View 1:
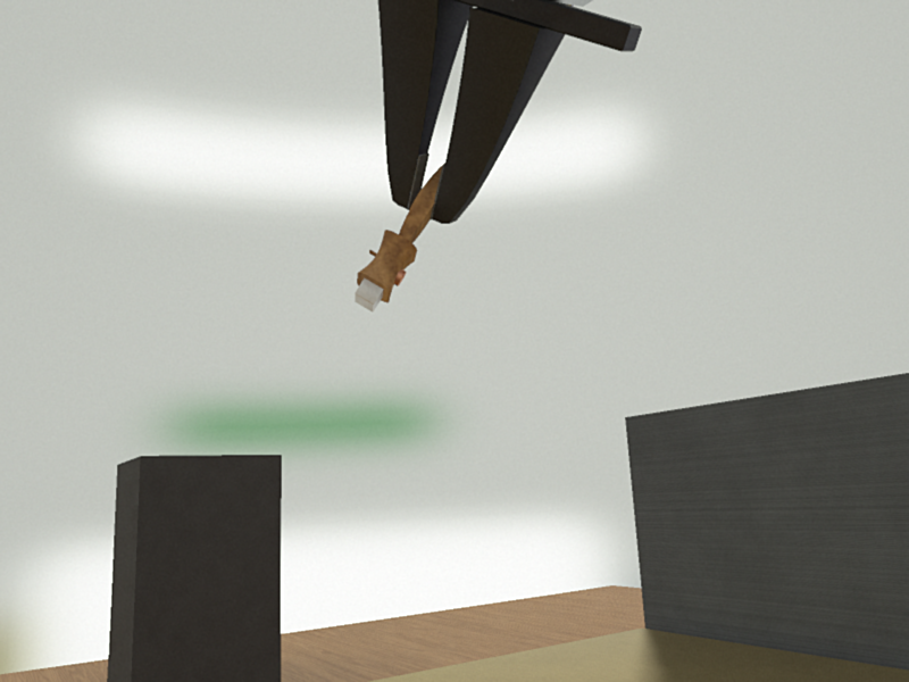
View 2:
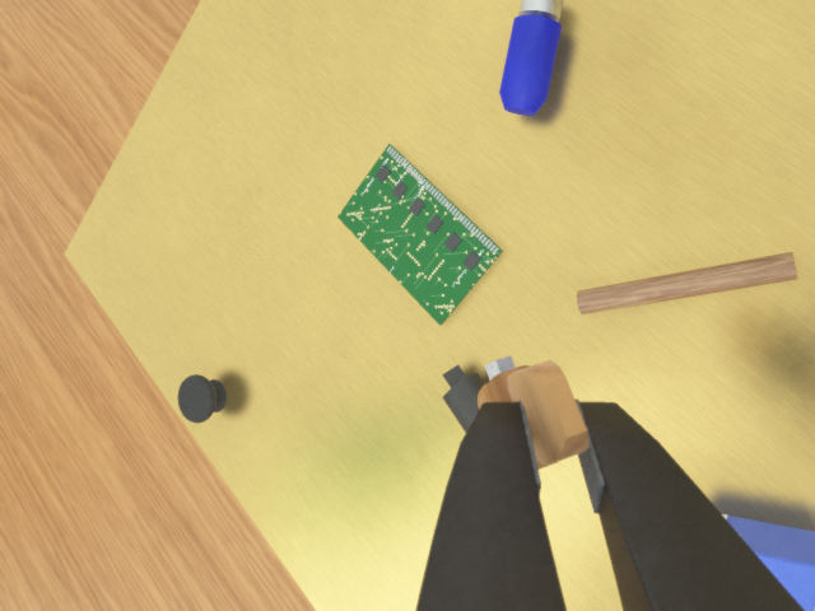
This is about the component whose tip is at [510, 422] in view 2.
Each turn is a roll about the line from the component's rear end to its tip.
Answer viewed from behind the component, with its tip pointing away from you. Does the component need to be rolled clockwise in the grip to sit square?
yes
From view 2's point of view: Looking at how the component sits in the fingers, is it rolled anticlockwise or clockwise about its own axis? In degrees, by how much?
anticlockwise, 20 deg
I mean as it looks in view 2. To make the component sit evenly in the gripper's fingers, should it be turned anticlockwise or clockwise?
clockwise
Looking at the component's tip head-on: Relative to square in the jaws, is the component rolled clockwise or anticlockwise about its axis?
clockwise
